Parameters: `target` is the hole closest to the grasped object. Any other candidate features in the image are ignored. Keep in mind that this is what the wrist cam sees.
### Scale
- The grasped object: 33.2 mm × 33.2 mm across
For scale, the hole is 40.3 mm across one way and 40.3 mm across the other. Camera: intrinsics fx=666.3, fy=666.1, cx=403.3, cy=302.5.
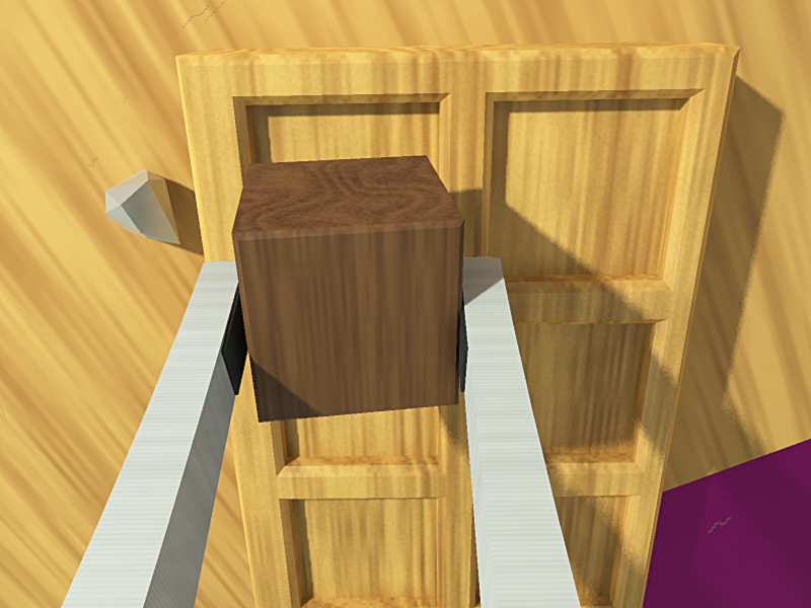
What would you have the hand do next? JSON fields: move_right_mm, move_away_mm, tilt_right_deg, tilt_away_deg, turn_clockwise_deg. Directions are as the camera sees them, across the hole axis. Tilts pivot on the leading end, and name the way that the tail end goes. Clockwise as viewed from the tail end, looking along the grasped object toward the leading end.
{"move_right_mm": -1.5, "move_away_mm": -4.0, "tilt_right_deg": -9, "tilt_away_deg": -2, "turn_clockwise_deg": 0}
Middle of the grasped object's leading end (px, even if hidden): [343, 239]
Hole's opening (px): [346, 201]
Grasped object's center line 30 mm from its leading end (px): [353, 311]
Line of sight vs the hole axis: 16°
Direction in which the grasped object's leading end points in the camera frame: [-0.13, -0.47, 0.87]

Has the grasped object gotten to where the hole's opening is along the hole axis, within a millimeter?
No
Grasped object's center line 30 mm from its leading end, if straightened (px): [326, 299]
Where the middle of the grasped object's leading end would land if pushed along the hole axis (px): [348, 220]
